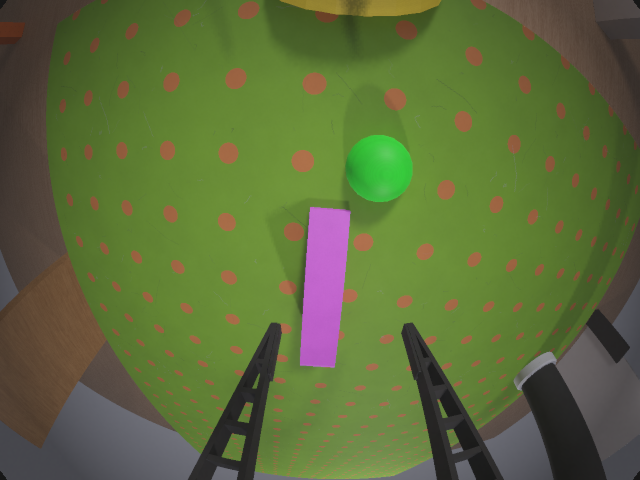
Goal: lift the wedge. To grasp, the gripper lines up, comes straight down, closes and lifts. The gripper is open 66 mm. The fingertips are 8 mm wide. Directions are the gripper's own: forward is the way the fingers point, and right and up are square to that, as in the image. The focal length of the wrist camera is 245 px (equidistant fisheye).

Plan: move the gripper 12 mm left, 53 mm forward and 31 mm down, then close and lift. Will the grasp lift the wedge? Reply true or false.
true
